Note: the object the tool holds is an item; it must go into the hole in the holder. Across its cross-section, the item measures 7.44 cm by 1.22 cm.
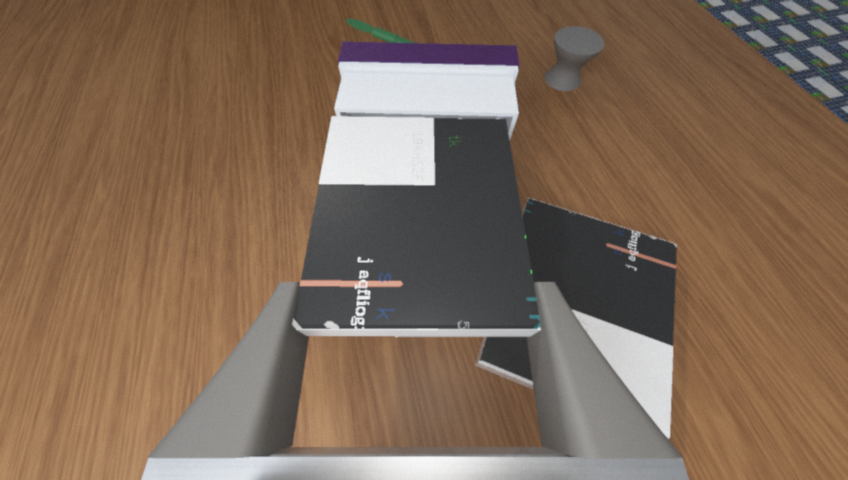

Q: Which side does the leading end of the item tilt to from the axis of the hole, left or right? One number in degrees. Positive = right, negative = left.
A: -2

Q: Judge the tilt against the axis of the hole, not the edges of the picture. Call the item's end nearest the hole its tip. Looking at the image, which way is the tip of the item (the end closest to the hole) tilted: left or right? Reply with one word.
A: left

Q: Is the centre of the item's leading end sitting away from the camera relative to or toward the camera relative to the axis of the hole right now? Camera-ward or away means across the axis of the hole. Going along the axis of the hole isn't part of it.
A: Toward

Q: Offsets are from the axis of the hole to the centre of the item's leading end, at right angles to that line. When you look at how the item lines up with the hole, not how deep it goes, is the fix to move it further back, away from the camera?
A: Yes

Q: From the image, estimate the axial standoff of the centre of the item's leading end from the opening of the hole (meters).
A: 0.0035

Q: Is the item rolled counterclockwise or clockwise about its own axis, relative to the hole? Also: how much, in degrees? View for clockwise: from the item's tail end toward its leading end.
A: 1 degree clockwise

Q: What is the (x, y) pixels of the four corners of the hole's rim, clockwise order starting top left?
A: (339, 112), (513, 116), (505, 140), (346, 136)

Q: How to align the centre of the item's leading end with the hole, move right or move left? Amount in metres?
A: 0.0030 m right

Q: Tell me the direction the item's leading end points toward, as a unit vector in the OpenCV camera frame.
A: [0.00, -0.89, 0.46]

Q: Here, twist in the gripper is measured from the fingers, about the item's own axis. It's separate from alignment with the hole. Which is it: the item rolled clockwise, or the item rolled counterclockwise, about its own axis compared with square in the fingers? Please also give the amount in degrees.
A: 1 degree clockwise

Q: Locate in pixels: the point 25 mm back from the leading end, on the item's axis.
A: (418, 170)

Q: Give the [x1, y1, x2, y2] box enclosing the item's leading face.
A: [333, 116, 504, 136]

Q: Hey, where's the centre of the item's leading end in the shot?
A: (419, 126)

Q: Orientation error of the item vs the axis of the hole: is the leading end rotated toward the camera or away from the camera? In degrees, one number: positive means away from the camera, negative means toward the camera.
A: 0

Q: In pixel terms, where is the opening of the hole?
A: (425, 126)
